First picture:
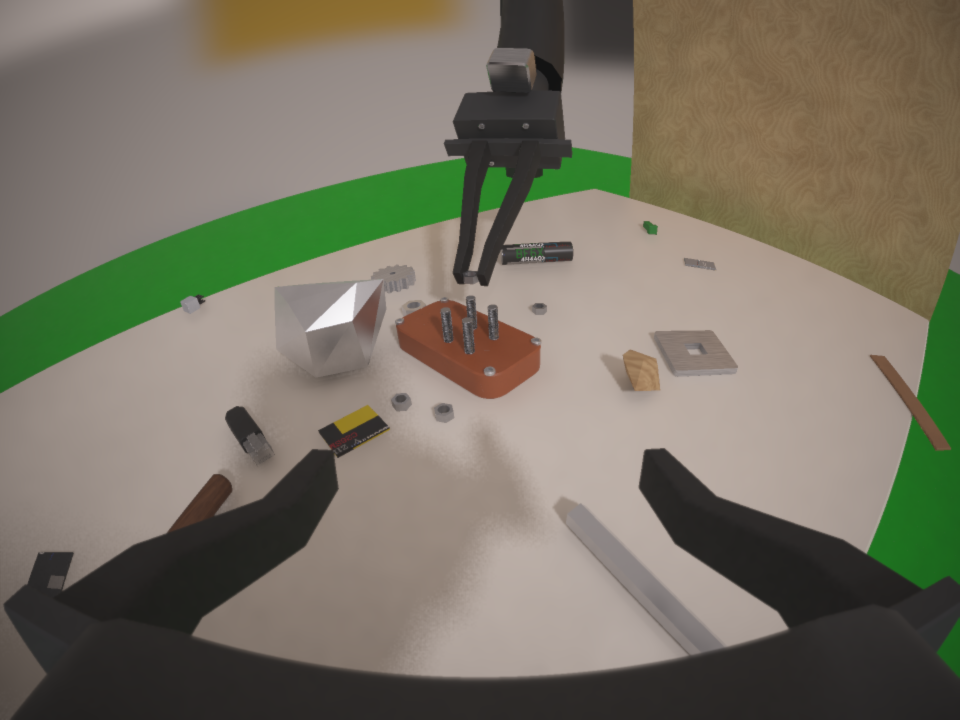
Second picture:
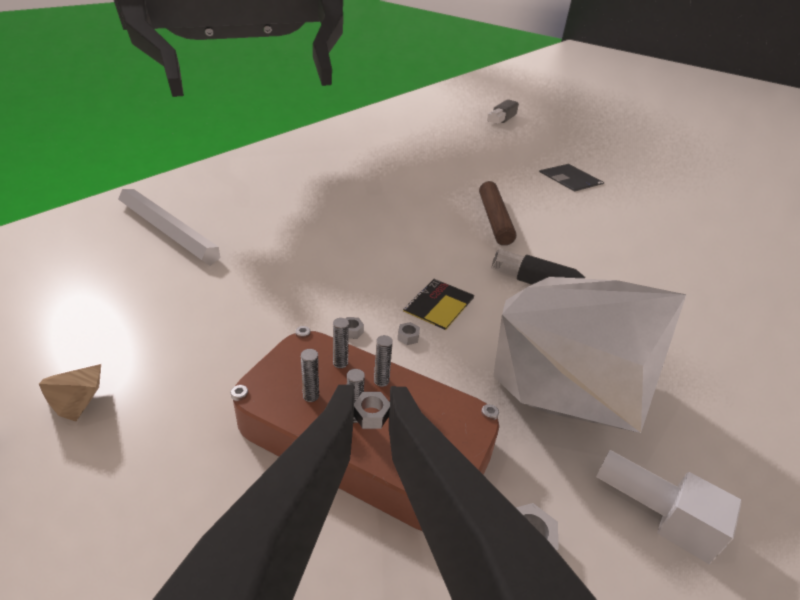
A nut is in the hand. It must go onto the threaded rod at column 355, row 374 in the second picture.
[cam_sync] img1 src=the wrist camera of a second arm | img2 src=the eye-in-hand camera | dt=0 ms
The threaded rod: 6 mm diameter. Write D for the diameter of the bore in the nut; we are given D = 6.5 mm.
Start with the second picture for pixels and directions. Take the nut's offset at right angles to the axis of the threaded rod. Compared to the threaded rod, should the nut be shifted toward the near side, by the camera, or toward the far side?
Toward the far side, 18.3 mm.
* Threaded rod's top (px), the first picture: (470, 297)
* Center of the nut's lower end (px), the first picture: (471, 281)
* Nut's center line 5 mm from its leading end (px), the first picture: (470, 273)
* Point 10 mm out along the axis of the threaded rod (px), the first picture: (469, 282)
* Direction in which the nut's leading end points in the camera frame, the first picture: [0.05, 0.82, 0.57]
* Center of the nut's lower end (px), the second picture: (371, 415)
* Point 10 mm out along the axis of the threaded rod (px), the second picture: (356, 352)
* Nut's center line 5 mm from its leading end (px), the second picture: (372, 404)
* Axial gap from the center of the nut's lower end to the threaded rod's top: 1.9 mm
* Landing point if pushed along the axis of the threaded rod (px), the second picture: (371, 420)
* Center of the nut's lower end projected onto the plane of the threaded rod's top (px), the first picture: (471, 283)
